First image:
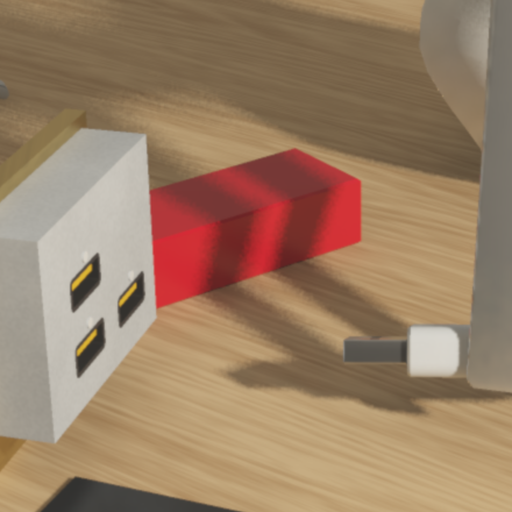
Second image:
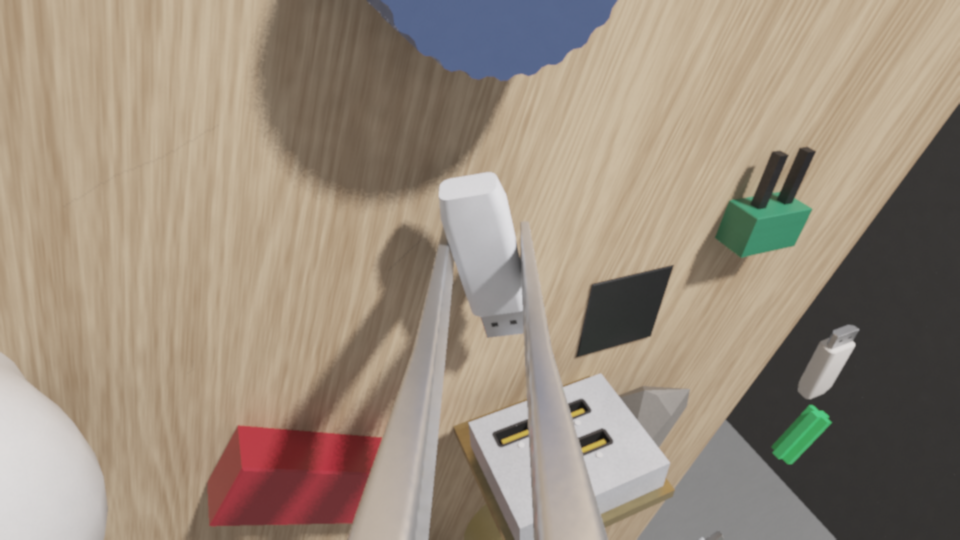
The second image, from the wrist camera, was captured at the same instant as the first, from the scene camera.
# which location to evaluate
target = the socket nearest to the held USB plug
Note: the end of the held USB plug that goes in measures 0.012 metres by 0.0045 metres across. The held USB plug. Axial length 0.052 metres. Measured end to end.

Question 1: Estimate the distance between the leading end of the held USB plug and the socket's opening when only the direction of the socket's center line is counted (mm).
43.3 mm

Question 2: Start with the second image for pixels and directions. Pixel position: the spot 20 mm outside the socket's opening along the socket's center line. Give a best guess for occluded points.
(514, 394)

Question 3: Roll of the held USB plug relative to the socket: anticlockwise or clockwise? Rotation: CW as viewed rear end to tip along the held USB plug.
clockwise

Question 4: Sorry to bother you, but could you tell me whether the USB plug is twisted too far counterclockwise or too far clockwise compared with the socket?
Clockwise

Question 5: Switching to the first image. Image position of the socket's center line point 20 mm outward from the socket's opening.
(228, 310)

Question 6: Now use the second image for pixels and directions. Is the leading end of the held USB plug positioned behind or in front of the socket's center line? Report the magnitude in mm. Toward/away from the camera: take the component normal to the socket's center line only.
behind, 4.7 mm

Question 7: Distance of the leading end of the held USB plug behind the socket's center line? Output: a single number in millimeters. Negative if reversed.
4.7

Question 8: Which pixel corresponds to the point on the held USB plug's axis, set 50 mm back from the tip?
(469, 192)

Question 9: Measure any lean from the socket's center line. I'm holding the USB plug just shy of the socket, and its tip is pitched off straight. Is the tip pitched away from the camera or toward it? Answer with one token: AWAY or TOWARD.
AWAY

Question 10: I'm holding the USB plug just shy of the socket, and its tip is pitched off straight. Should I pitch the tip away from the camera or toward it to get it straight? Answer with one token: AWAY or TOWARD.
TOWARD

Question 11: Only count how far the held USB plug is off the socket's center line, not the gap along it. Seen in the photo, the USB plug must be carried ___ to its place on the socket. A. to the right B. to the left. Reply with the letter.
A

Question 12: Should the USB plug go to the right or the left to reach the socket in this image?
The right

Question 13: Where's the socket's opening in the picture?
(514, 433)

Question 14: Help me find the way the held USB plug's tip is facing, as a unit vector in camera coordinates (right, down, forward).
[0.21, 0.69, 0.69]

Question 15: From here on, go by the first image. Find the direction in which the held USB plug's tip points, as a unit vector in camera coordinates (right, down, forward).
[-0.99, -0.01, 0.13]

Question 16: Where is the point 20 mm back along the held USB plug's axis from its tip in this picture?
(451, 350)

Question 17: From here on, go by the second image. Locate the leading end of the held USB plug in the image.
(507, 329)

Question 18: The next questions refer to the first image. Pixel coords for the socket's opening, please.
(131, 299)

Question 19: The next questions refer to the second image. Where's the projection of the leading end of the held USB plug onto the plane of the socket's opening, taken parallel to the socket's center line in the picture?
(508, 421)

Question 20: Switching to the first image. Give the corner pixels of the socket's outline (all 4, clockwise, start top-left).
(142, 275), (143, 296), (120, 323), (119, 301)

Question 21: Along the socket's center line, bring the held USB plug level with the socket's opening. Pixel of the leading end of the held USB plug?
(132, 323)

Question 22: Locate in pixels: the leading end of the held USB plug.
(345, 349)

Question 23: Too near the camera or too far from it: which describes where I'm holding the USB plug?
Too far from it.
